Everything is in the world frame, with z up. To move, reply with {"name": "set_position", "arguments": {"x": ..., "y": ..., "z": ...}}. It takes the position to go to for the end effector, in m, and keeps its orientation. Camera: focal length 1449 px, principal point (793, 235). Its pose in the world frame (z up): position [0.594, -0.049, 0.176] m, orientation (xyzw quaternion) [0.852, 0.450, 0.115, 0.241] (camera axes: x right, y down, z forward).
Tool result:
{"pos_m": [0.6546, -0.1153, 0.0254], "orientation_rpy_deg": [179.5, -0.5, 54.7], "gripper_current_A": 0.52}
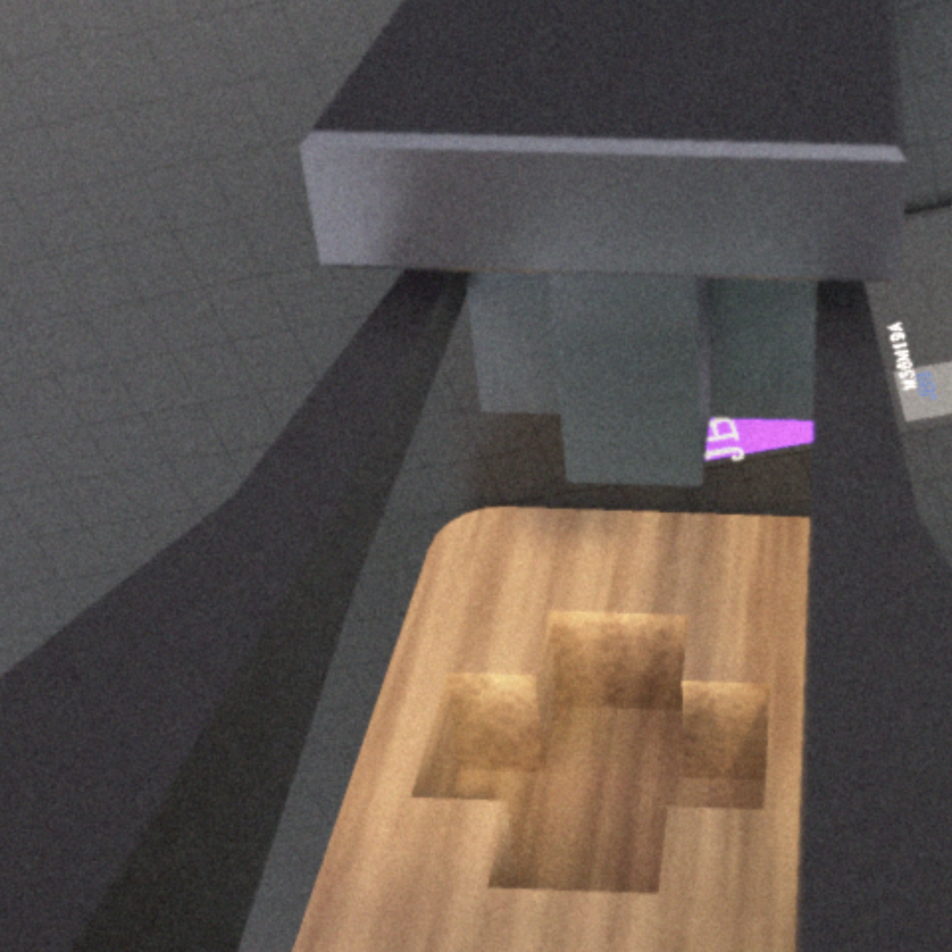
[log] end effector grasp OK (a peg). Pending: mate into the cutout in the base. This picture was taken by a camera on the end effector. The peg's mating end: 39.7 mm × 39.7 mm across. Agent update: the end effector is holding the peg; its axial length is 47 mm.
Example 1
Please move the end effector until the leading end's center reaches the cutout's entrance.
{"name": "set_position", "arguments": {"x": 0.6905, "y": -0.1504, "z": 0.0389}}
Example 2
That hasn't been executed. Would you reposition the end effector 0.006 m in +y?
{"name": "set_position", "arguments": {"x": 0.6546, "y": -0.1093, "z": 0.0254}}
